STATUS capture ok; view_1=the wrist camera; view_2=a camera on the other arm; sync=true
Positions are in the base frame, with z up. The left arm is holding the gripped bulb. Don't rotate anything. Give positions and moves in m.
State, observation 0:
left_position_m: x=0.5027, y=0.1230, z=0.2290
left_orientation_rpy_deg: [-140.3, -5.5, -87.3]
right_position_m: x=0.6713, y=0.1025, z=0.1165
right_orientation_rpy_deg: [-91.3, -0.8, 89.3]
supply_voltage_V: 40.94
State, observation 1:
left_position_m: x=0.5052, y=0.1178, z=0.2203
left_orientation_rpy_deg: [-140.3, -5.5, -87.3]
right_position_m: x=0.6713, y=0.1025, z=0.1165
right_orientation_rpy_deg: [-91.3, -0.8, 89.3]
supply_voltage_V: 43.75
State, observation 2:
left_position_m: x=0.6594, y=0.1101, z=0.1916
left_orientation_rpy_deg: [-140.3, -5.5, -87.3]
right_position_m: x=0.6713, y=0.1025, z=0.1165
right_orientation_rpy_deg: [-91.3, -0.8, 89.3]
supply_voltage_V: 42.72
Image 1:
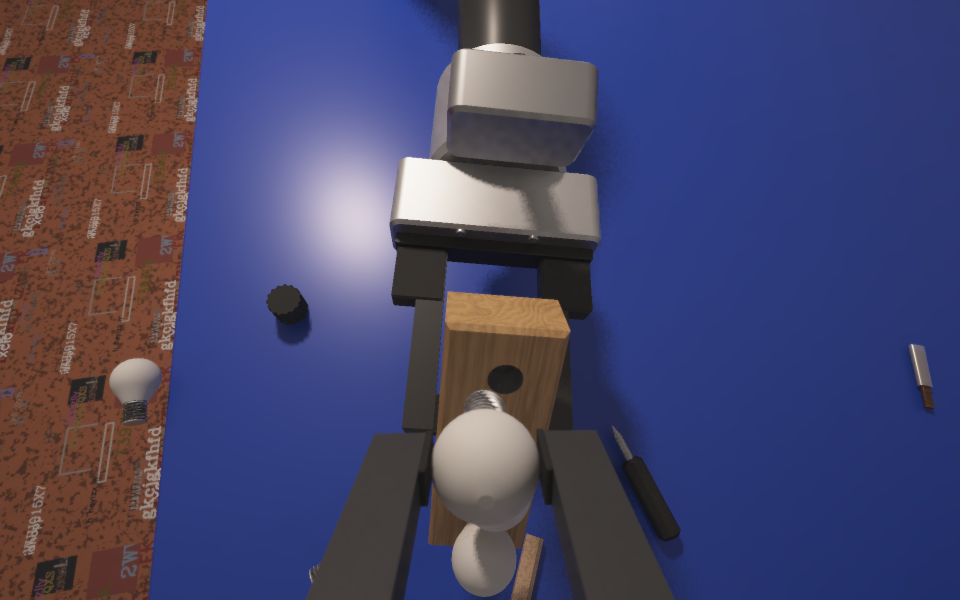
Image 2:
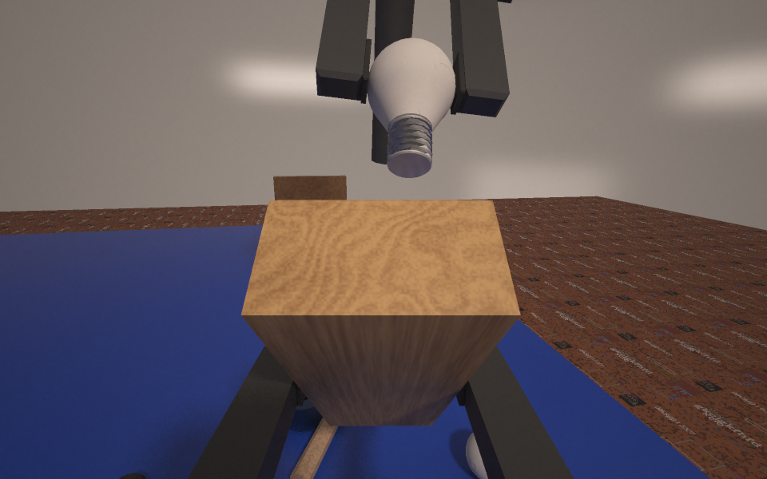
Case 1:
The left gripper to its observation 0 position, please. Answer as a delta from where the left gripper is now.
x=-0.1567, y=0.0129, z=0.0374
